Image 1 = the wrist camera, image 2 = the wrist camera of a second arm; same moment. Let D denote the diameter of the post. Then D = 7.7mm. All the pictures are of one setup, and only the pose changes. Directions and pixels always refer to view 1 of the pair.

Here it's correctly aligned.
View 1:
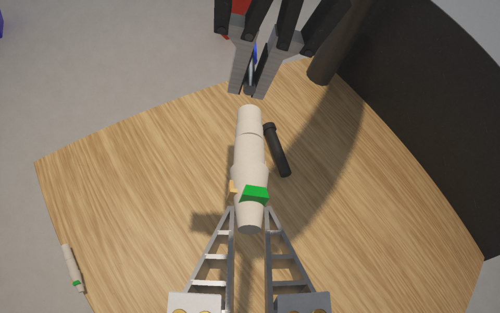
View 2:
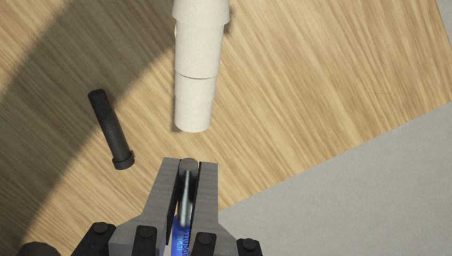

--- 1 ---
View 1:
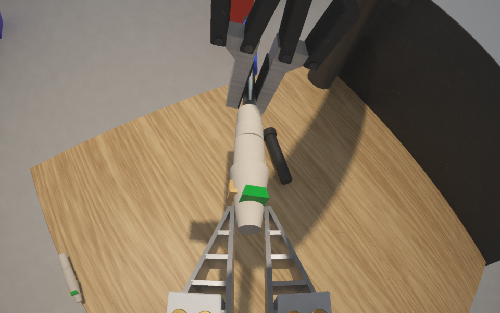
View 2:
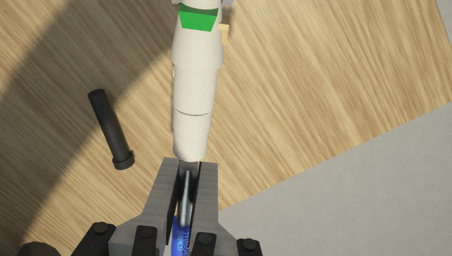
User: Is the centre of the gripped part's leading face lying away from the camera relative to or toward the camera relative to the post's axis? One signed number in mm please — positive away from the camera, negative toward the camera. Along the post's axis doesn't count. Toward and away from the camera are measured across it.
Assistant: 0.1

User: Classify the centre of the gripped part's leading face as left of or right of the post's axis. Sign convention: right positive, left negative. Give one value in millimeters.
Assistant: 0.1

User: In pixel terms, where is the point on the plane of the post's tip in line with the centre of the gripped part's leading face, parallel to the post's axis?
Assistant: (249, 105)

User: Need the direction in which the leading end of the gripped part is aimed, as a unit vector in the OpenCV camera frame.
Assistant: [0.00, -0.77, 0.64]

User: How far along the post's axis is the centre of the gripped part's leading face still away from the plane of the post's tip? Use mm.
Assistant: 7.0 mm
